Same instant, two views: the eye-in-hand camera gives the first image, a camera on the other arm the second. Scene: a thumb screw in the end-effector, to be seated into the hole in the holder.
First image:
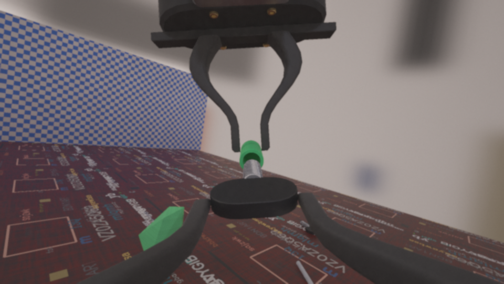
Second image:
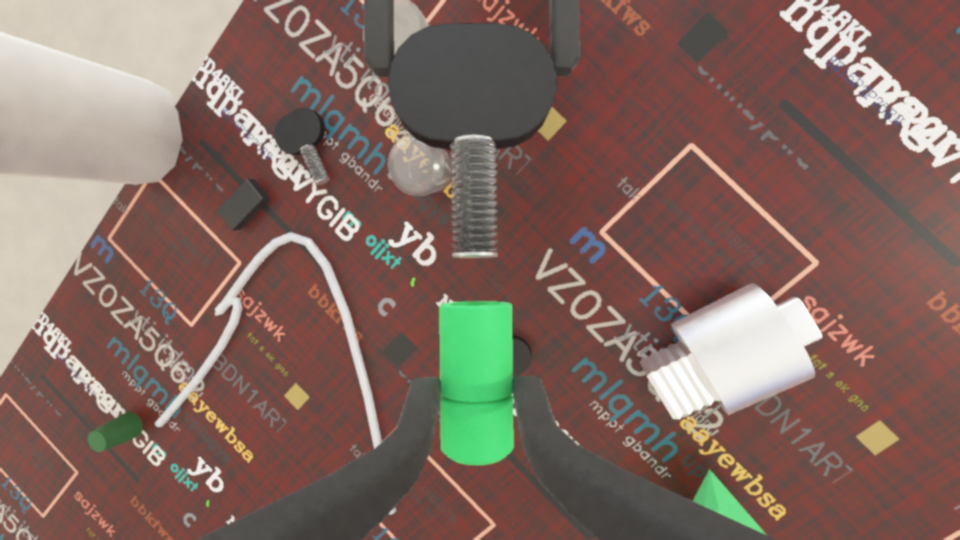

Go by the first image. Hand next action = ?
Move the thumb screw 1.0 mm nearer to the camera. Then guide it straight in.
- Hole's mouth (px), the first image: (251, 161)
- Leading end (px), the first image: (252, 167)
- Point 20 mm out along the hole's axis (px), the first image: (252, 171)
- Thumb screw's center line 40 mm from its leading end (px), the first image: (254, 200)
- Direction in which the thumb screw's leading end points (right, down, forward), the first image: [-0.02, -0.19, 0.98]
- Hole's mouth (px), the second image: (475, 303)
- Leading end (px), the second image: (474, 256)
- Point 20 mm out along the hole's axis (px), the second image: (474, 207)
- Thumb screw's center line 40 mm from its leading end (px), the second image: (472, 67)
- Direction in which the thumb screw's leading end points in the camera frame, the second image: [0.01, 1.00, -0.01]
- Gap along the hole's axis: 9.7 mm
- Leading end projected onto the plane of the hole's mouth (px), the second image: (475, 303)
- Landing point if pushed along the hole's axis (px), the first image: (251, 162)
